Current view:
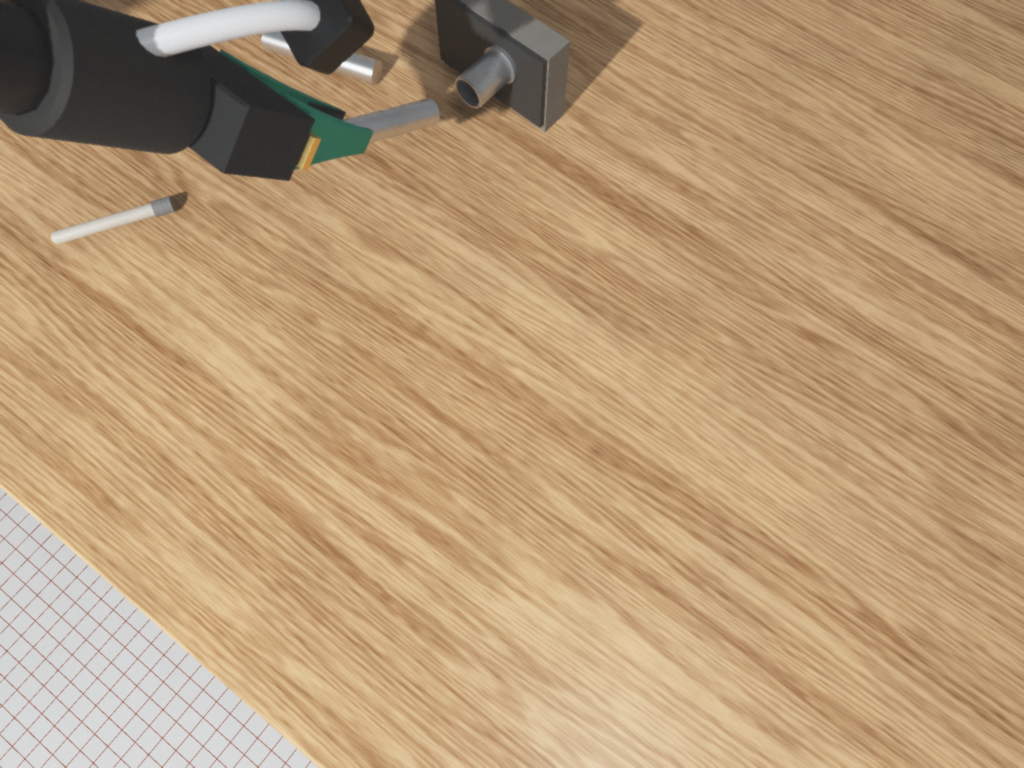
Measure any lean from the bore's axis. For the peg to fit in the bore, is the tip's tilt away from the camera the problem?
Yes
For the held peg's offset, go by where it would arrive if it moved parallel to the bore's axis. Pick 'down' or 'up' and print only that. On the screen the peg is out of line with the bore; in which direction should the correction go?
down
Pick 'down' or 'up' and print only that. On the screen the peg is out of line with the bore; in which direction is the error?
up
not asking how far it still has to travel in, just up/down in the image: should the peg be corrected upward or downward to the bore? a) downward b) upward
a
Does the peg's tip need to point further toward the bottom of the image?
No
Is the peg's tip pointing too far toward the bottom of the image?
Yes
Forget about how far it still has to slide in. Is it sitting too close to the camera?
Yes
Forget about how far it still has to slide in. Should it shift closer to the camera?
No
